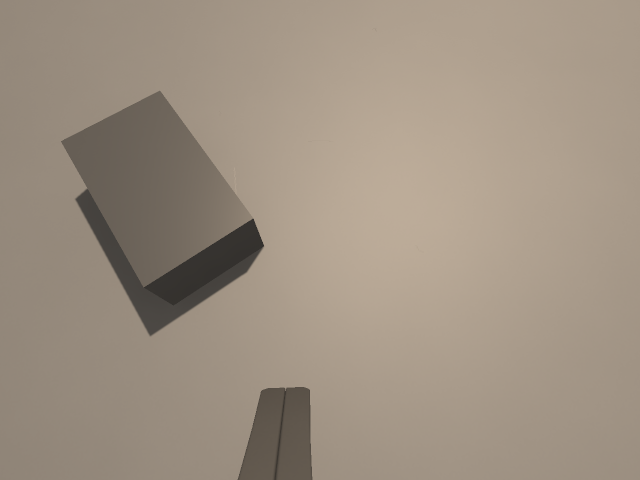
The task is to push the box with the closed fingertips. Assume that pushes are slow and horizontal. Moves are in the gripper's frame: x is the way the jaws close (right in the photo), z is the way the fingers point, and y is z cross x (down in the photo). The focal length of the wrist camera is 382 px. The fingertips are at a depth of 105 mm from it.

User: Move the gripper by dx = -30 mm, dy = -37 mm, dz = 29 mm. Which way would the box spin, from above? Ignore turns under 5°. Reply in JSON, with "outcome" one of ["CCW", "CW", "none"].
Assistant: {"outcome": "none"}
